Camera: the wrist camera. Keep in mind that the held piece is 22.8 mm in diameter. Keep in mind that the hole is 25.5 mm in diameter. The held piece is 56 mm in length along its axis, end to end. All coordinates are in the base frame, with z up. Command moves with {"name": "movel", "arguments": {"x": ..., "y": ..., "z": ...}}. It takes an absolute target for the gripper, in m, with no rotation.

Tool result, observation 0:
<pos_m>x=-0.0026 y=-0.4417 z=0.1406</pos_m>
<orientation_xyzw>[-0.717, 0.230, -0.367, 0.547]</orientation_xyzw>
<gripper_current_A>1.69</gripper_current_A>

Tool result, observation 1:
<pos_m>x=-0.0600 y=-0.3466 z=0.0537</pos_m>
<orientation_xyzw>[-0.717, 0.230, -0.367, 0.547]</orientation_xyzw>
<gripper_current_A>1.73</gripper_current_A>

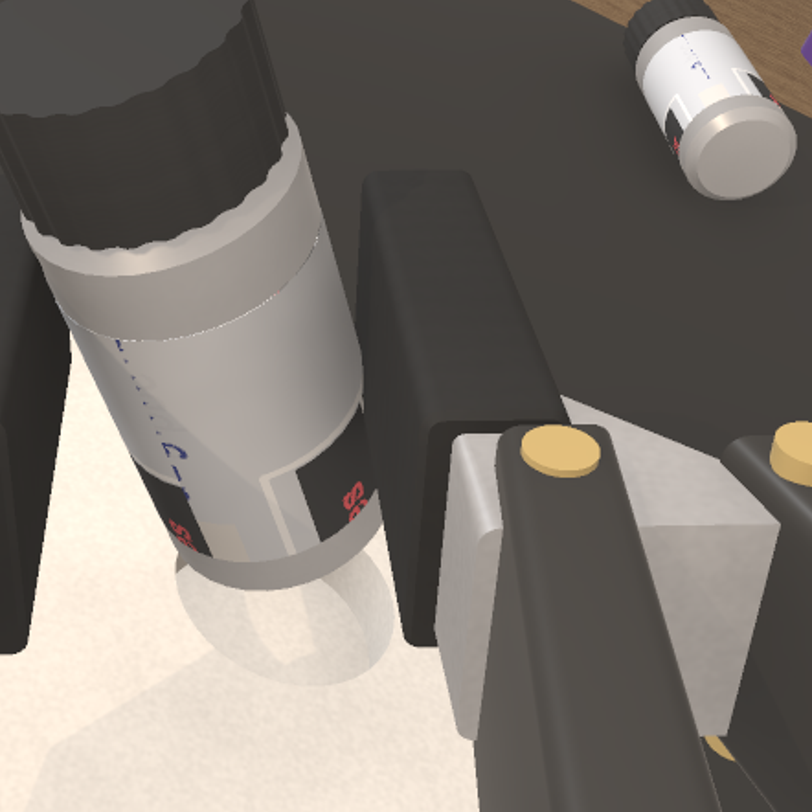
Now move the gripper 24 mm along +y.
{"name": "movel", "arguments": {"x": -0.0600, "y": -0.3226, "z": 0.0537}}
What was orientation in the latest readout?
[-0.717, 0.230, -0.367, 0.547]
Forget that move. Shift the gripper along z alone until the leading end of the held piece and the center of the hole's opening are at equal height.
{"name": "movel", "arguments": {"x": -0.0600, "y": -0.3466, "z": 0.0352}}
